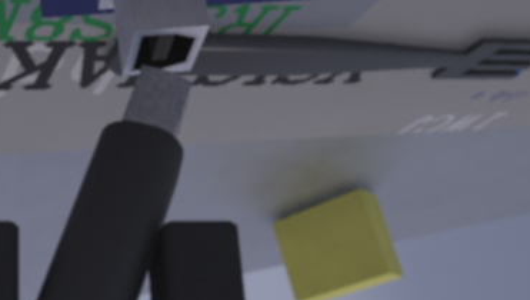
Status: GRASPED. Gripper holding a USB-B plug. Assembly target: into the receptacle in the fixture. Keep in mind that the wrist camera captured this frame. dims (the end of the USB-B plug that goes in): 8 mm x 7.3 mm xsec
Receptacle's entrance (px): (163, 51)
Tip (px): (165, 88)
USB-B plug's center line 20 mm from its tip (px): (124, 202)
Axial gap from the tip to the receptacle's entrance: 4 mm
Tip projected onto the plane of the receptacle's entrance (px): (161, 60)
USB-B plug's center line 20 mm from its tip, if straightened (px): (183, 218)

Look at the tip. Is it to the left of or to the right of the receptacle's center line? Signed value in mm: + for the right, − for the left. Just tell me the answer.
-1

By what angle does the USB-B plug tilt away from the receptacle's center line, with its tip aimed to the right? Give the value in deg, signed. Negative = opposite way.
22

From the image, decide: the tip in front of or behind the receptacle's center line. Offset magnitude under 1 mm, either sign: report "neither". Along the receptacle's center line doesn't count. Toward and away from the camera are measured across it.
Behind

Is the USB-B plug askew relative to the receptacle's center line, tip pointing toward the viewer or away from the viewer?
Away

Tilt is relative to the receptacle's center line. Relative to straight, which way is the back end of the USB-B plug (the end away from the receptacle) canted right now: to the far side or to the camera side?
Camera side
